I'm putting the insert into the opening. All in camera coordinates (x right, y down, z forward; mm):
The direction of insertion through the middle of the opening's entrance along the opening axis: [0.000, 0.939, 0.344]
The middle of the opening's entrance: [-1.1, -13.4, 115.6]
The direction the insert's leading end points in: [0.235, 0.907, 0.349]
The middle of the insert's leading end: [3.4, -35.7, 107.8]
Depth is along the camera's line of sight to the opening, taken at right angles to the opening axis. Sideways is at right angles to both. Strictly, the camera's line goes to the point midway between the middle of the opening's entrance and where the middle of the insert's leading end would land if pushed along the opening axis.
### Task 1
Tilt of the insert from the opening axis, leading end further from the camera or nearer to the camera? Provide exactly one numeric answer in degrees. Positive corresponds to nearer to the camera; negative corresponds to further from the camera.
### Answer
-1

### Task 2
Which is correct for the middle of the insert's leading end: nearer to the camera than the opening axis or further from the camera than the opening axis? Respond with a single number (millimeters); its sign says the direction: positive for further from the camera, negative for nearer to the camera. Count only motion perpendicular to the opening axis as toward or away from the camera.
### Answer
0.5

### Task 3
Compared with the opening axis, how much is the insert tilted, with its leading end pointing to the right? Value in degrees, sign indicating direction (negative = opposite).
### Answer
14

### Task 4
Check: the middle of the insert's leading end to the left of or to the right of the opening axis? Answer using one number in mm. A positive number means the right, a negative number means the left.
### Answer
4.6
